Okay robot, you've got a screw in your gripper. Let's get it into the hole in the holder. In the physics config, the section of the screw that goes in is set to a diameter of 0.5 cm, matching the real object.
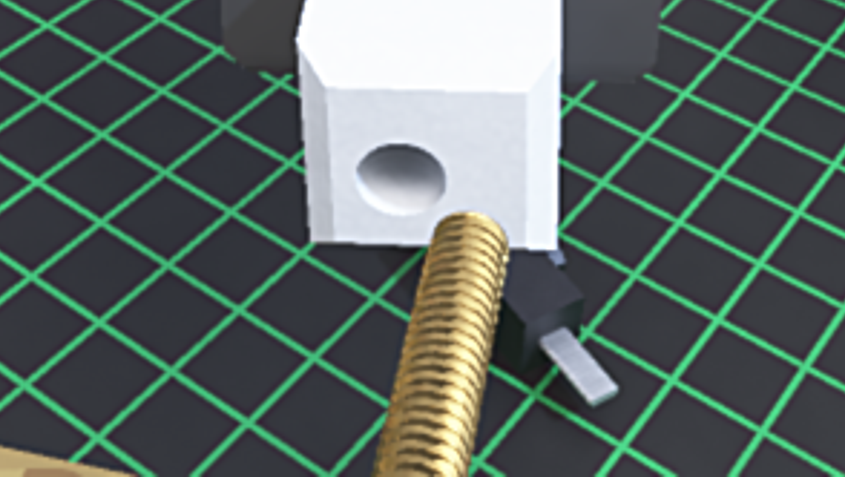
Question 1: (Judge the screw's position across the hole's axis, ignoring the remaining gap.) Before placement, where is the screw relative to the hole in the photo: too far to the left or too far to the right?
It's too far to the right.

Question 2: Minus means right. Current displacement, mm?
-4.8 mm

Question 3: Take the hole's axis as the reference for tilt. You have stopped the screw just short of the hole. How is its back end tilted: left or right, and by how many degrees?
Left, 6°

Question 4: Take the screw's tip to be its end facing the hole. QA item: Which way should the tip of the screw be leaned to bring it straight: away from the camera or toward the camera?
The tip should be leaned 3° toward the camera.

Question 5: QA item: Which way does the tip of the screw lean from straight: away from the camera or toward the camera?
The tip leans 3° away from the camera.

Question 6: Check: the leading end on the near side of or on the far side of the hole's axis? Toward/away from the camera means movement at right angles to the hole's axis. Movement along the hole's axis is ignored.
Near side
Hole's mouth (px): x=401, y=179
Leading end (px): x=470, y=240
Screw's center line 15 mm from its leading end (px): x=431, y=421
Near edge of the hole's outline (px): x=404, y=143
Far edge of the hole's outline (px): x=398, y=214
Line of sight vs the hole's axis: 41°
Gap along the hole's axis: 5.9 mm
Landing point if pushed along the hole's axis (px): x=474, y=177
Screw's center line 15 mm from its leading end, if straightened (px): x=457, y=436
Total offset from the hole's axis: 4.9 mm
